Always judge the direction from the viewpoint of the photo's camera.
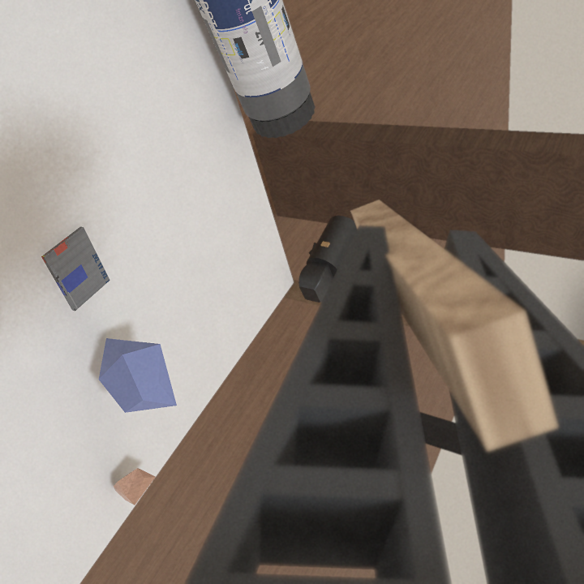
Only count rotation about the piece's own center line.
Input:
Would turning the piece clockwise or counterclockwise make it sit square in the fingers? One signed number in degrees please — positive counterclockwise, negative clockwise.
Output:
-24.2
